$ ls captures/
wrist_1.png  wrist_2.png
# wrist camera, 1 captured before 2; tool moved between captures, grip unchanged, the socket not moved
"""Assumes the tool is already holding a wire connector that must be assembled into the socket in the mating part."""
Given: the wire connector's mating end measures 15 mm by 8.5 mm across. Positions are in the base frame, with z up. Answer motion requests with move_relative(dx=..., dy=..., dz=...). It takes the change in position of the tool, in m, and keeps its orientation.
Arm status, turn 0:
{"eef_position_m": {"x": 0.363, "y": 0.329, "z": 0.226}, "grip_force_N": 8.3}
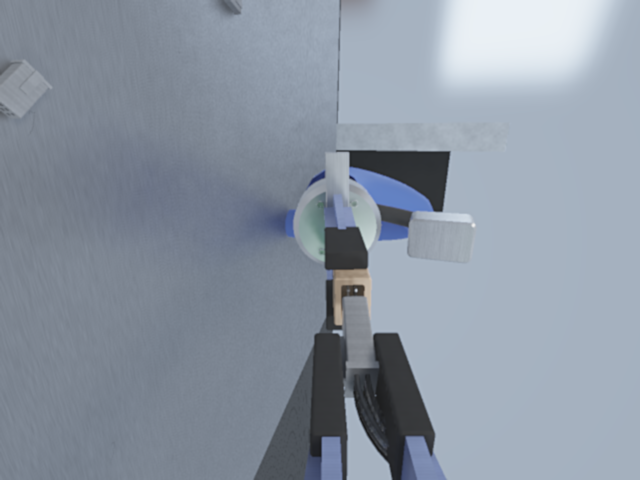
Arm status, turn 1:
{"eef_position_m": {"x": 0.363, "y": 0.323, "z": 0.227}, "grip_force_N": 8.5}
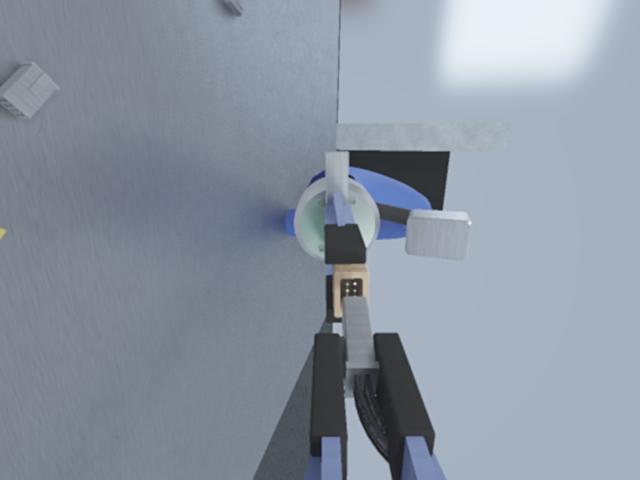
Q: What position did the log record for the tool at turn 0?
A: {"x": 0.363, "y": 0.329, "z": 0.226}

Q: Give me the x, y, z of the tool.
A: {"x": 0.363, "y": 0.323, "z": 0.227}
